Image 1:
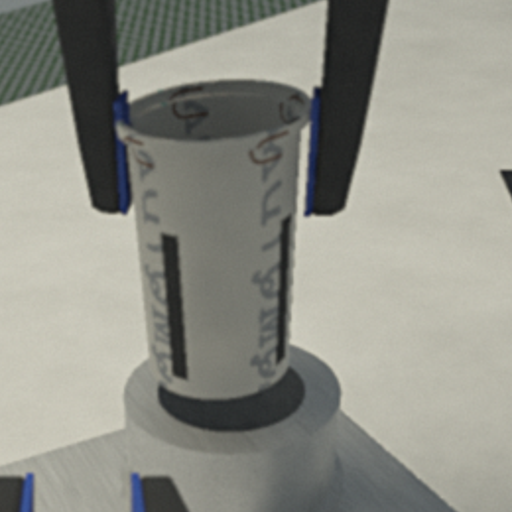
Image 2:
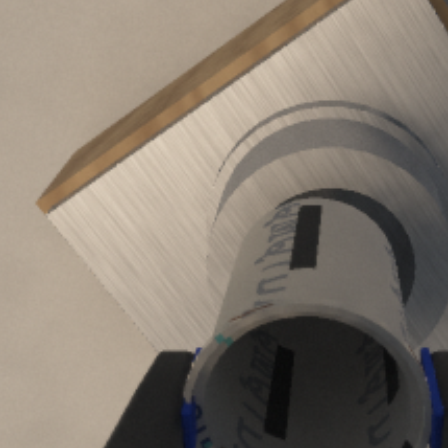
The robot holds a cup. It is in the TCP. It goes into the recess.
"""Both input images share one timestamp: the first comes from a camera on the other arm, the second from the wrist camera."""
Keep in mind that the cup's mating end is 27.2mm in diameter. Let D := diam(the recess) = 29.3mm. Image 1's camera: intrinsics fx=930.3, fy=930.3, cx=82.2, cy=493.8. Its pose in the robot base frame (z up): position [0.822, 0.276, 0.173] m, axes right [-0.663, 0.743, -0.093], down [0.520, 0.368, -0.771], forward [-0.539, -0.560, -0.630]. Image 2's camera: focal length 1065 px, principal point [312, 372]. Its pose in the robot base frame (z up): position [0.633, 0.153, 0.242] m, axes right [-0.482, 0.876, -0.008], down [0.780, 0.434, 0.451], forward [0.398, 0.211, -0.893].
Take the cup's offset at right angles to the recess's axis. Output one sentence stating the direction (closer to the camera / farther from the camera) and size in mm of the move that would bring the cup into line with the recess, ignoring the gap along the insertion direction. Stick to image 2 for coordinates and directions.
Move it 1.3 mm farther from the camera.
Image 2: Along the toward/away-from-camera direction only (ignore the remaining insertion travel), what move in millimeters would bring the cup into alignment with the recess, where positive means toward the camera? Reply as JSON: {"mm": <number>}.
{"mm": -1.3}
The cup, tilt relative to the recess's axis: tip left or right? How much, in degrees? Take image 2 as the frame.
1 degree right
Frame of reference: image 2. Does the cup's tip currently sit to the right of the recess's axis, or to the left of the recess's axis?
left
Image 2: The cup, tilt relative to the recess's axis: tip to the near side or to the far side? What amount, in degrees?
0 degrees
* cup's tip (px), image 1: [218, 360]
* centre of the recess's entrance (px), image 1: [230, 389]
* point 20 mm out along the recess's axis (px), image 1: [231, 299]
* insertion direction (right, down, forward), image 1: [0.09, 0.77, 0.63]
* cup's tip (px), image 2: [315, 276]
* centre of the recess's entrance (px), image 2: [330, 270]
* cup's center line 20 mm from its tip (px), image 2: [312, 326]
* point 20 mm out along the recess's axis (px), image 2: [331, 317]
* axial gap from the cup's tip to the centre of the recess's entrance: 5.9 mm
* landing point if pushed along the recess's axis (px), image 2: [315, 263]
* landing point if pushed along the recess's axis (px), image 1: [218, 385]
